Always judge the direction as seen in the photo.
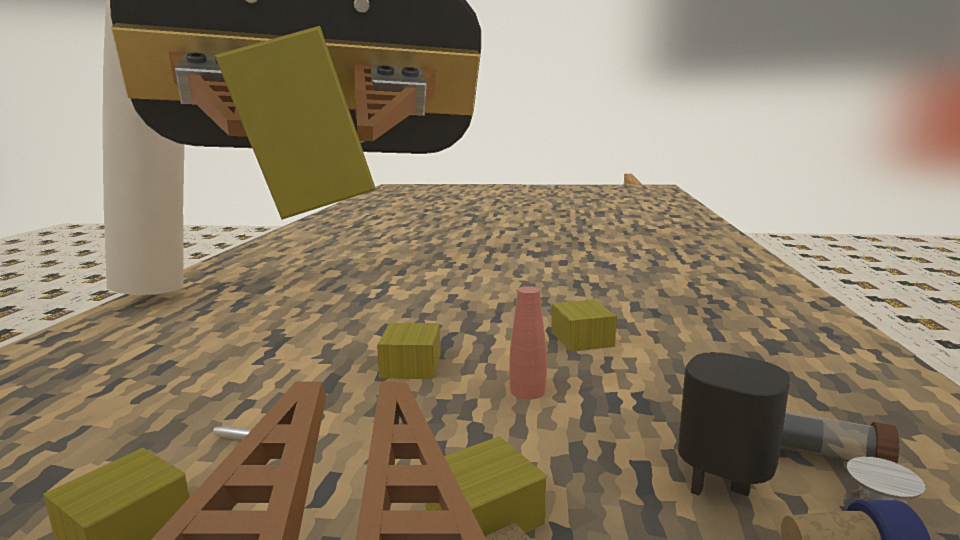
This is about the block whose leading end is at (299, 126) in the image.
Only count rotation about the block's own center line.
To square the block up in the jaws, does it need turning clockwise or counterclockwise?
clockwise
